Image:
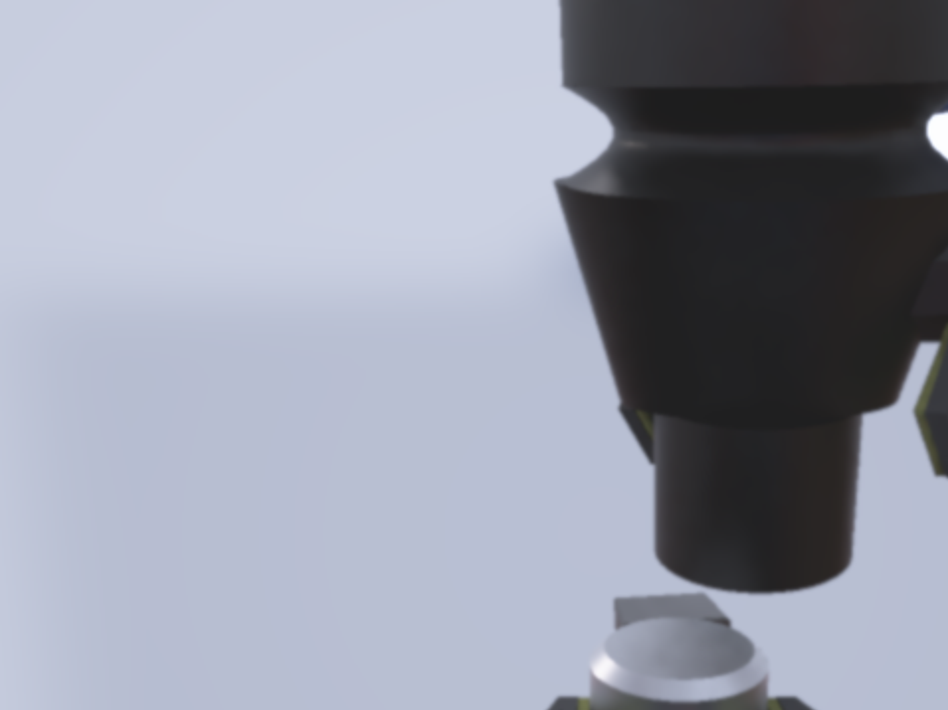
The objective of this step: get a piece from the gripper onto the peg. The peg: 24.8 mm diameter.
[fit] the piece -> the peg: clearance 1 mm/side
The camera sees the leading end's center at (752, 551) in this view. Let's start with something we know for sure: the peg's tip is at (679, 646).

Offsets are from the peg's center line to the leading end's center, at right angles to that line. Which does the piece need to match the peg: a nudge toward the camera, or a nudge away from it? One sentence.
It needs a nudge toward the camera.

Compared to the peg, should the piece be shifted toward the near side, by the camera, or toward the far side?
Toward the near side, 23 mm.

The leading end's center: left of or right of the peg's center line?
Right

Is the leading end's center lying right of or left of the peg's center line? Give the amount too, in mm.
10 mm right

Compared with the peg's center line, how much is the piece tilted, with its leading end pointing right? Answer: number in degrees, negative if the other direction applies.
1

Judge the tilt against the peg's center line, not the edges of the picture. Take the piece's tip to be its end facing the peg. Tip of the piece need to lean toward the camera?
Yes

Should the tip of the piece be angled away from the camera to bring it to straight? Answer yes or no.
no

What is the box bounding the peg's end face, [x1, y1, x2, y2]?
[604, 618, 754, 679]

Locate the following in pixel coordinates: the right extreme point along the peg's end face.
(754, 650)

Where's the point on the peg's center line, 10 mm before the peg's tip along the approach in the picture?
(680, 579)

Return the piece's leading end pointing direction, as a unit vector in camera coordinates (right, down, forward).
[0.02, 0.92, 0.39]

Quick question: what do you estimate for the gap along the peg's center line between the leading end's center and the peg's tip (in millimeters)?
6

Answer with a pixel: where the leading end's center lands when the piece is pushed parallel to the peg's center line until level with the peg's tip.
(750, 588)

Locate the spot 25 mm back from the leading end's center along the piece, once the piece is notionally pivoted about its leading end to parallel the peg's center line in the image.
(759, 392)
